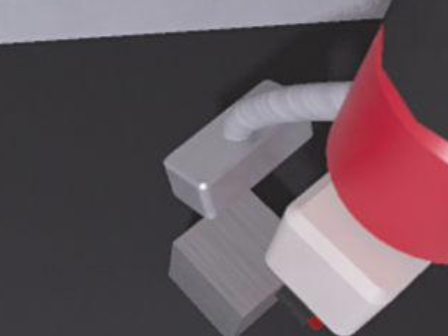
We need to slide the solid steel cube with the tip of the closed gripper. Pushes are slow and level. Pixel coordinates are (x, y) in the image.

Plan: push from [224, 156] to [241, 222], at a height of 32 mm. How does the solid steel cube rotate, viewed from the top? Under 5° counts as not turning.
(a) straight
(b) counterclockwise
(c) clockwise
c

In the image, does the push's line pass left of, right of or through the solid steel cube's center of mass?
Right of it

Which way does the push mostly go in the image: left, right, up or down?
down
